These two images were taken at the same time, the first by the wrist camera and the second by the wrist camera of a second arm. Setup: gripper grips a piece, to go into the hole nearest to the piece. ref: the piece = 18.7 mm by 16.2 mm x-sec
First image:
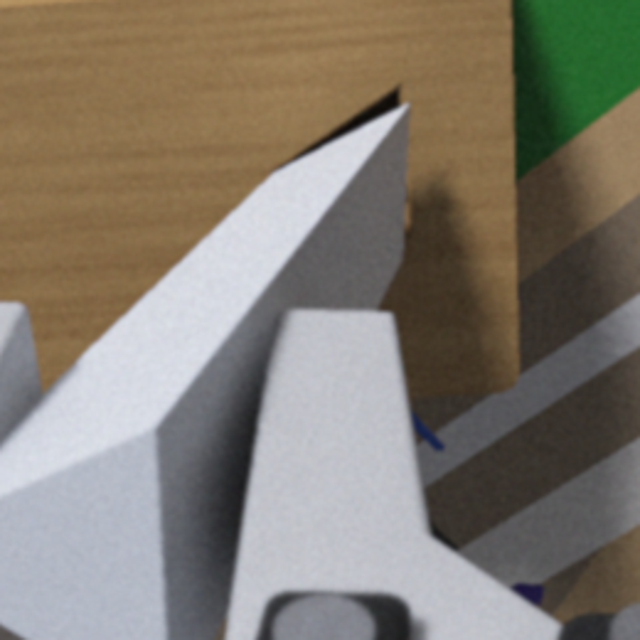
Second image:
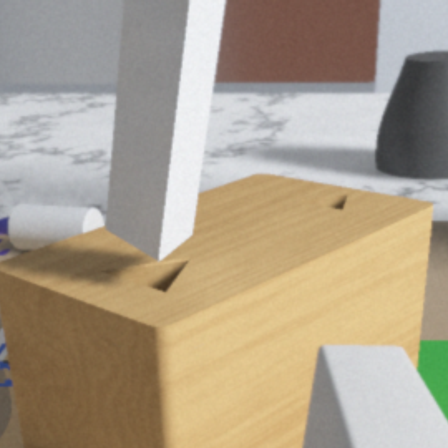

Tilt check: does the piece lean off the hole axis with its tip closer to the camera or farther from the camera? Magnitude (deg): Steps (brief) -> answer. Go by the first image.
Tip at (361, 179)
50 mm back along its center line: (257, 319)
If it were straight, that would be at (328, 397)
The difference has a component of 61.3 px closer to the camera
At about 10.2 px/mm, that's 61.3 / 10.2 = 6.0 mm
Its back end leans asin(6.0 / 50) = 7° that way, so its tip points farther from the camera
Answer: Farther, 7 deg
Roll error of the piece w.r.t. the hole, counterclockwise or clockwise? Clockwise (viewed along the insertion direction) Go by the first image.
Clockwise
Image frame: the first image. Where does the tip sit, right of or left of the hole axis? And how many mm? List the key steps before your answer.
Tip at (361, 179), hole at (361, 168)
Gap along the axis ≈ 7.4 mm
Pushed straight in, it lands at (365, 157)
Its miss has a component of 2.5 px right
Scale that way ≈ 7.97 px/mm
Offset = 2.5 / 7.97 = 0.3 mm
Answer: Right, 0.3 mm
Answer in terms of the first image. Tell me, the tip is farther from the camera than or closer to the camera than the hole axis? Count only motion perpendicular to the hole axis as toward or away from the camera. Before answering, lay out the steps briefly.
The first image: tip at (361, 179), hole at (361, 168)
The second image: tip at (152, 241), hole at (152, 273)
Let g be the gap along the axis, d the offset away from the first image's camera, and s the offset to the right in the first image
s ≈ 0.3 mm
In the first image it looks 1.3 mm out along the axis: 0.36 g + 0.93 d = 1.3
In the second image it looks 6.4 mm out along the axis: 0.94 g + 0.3 d - 0.16 s = 6.4
Solving: g = 7.3 mm, d = -1.4 mm
Answer: Closer
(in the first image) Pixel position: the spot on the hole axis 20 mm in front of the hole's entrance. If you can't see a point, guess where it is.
(350, 233)
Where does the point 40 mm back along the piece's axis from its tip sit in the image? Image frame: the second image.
(176, 29)
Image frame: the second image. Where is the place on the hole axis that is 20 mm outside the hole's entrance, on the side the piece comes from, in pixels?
(145, 177)
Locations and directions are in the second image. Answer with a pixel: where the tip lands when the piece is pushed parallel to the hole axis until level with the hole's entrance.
(154, 275)
